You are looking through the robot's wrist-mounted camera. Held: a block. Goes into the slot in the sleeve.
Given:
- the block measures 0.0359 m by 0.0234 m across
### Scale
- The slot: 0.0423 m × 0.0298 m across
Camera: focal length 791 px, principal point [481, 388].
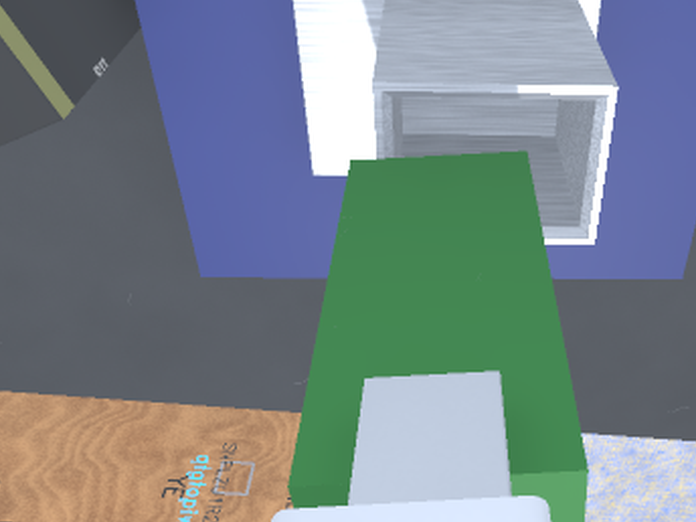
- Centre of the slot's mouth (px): [492, 170]
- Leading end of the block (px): [442, 207]
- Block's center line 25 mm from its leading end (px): [443, 271]
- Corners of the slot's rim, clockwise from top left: [391, 100], [597, 104], [580, 231], [396, 229]
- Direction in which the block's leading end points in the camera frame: [-0.04, -0.66, 0.75]
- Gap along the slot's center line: 7.6 mm
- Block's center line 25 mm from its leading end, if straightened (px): [444, 272]
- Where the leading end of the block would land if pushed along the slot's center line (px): [442, 190]
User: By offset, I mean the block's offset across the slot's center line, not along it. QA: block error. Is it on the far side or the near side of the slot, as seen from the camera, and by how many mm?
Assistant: Far side, 3.9 mm
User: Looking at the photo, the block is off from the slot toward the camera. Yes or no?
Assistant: No
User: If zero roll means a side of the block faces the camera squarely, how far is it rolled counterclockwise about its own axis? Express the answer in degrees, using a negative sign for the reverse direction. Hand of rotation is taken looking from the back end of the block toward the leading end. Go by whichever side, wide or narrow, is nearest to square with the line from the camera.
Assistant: 4
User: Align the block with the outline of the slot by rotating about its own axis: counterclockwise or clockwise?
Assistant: Clockwise
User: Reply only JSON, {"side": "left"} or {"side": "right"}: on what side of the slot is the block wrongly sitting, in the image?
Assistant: {"side": "left"}
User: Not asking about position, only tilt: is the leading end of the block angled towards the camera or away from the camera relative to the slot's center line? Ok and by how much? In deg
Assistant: 1° away
